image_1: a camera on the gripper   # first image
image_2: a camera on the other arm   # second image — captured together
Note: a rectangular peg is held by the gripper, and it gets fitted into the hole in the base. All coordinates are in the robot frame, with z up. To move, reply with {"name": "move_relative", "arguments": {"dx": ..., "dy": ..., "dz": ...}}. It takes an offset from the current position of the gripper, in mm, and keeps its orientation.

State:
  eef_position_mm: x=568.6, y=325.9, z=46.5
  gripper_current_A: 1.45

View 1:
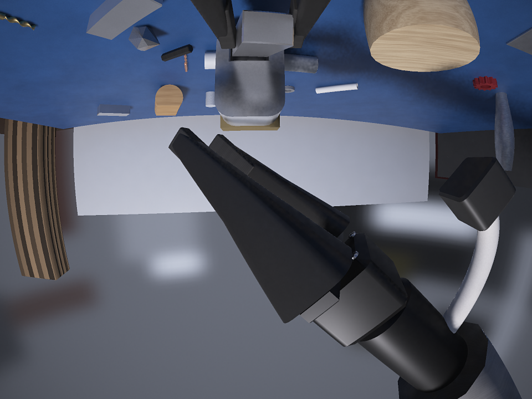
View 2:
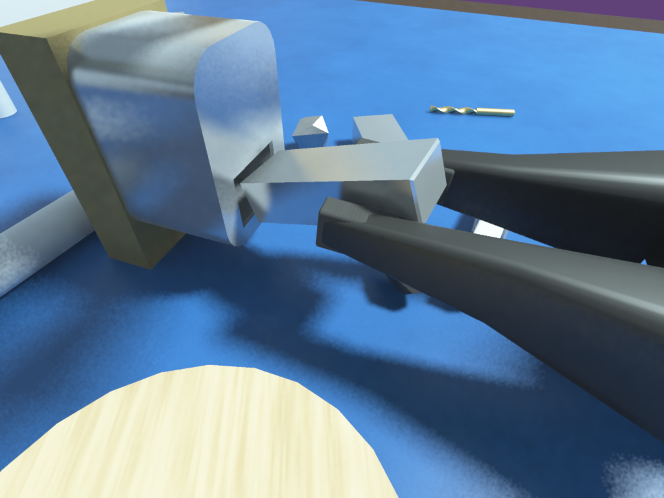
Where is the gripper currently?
x=568.6, y=325.9, z=46.5
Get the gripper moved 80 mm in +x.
{"name": "move_relative", "arguments": {"dx": 80.0, "dy": 0.0, "dz": 0.0}}
